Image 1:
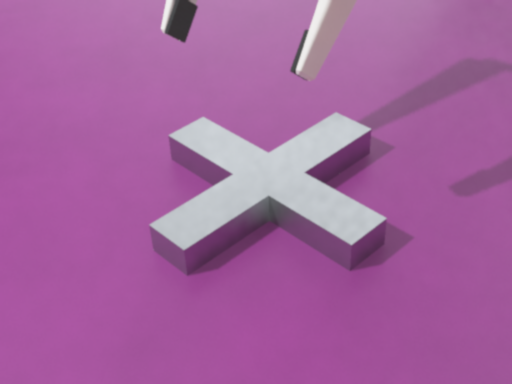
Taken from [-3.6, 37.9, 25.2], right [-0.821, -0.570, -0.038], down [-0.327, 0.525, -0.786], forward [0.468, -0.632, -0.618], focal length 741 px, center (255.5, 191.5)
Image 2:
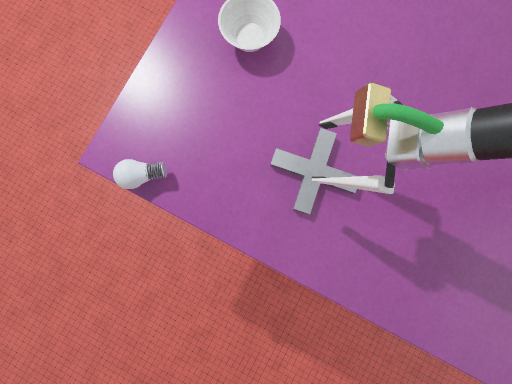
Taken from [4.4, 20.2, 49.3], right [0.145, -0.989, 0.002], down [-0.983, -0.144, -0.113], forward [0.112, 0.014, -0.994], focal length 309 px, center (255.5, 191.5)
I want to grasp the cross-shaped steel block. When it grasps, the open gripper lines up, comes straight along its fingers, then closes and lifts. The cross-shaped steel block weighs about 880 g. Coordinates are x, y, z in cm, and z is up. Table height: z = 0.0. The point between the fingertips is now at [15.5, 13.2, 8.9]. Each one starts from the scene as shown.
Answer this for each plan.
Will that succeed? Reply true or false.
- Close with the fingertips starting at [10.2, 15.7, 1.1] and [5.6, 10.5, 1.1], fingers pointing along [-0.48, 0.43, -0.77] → false
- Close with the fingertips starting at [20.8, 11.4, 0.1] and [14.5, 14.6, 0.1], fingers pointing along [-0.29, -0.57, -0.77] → false
